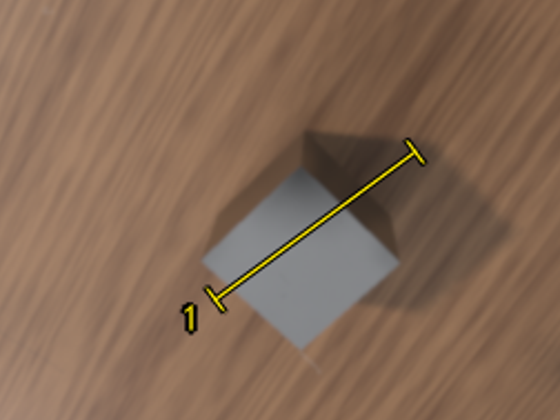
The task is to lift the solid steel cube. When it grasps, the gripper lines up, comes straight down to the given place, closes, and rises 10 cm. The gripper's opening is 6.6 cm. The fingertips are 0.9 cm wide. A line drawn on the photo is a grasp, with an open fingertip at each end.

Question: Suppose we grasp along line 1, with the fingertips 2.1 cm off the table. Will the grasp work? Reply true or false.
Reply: true
